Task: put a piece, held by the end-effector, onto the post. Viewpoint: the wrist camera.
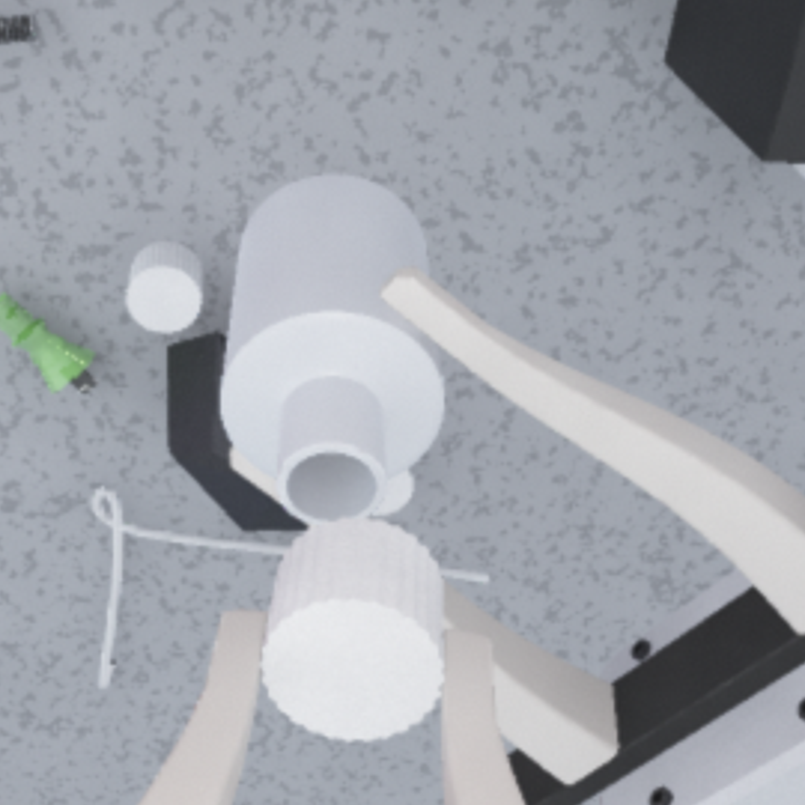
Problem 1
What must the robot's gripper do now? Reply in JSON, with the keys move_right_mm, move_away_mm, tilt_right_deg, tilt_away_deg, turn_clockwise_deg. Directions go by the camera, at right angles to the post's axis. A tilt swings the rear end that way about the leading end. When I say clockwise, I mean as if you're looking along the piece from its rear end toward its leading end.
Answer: {"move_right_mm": -4.1, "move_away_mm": -3.3, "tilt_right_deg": 4, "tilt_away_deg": 9, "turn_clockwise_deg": 0}
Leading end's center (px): [358, 586]
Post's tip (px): [331, 487]
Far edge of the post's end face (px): [332, 528]
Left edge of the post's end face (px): [276, 487]
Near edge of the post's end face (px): [330, 443]
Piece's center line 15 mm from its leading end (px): [353, 653]
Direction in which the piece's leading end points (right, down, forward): [0.11, -0.48, 0.87]
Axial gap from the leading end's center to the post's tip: 18.6 mm
